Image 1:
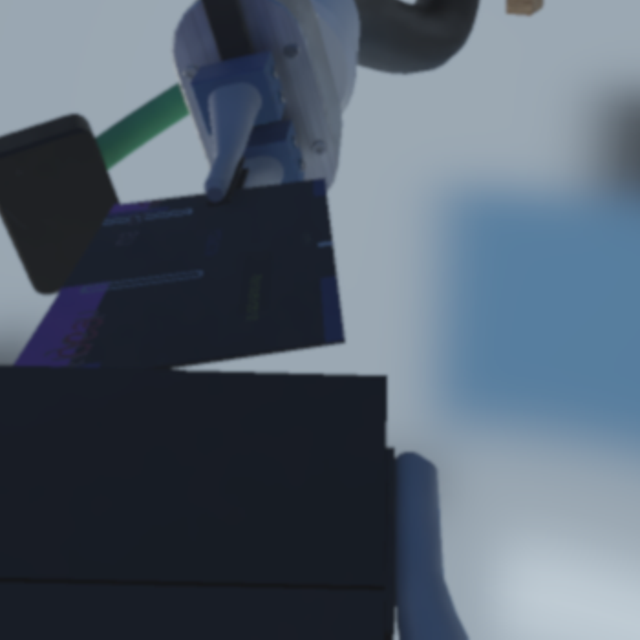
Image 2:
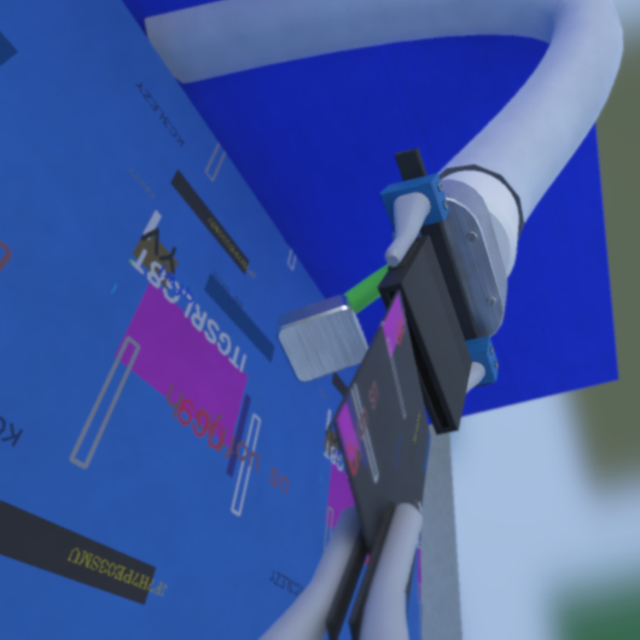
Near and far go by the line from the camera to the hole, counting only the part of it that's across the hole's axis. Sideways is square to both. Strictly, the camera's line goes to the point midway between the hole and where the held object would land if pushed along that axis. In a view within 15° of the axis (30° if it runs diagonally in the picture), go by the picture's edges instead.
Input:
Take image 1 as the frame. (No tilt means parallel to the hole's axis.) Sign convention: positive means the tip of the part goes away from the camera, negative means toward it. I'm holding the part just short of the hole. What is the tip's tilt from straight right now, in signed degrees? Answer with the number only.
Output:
-10
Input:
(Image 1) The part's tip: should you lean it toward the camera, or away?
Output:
away
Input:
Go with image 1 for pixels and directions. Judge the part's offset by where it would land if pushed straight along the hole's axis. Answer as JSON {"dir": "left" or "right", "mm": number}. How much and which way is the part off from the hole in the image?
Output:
{"dir": "left", "mm": 2.4}
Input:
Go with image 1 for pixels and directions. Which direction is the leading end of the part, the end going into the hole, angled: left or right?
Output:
right
